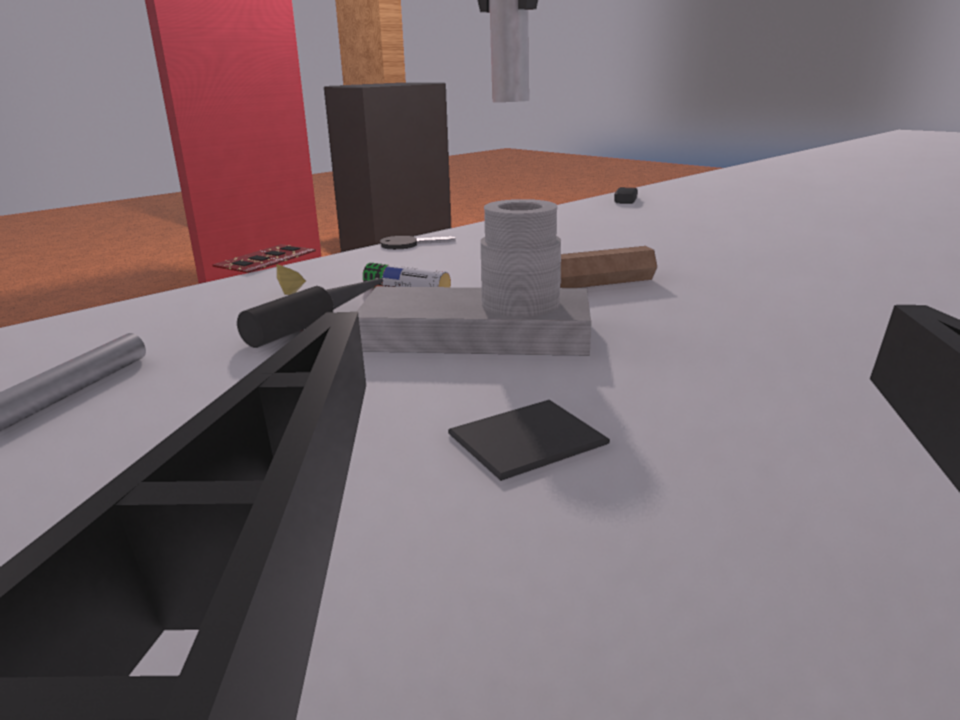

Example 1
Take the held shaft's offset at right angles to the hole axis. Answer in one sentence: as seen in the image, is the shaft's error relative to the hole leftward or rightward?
Its error is leftward.
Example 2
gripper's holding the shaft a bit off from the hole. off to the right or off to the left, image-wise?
to the left
